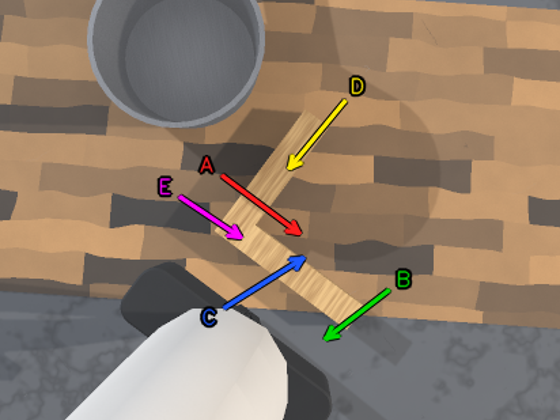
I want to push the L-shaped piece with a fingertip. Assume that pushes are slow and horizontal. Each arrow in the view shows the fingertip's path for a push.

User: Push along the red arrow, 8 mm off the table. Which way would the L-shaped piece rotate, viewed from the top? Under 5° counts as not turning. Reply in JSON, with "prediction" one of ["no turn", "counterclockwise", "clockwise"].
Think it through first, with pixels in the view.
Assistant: The push goes from (222, 176) to (298, 233).
In the view, it goes mostly right.
The center of mass is at (285, 224).
The push's line passes through the center of mass.
Pushing right, through the center of mass, slides it with almost no turn.
Answer: {"prediction": "no turn"}
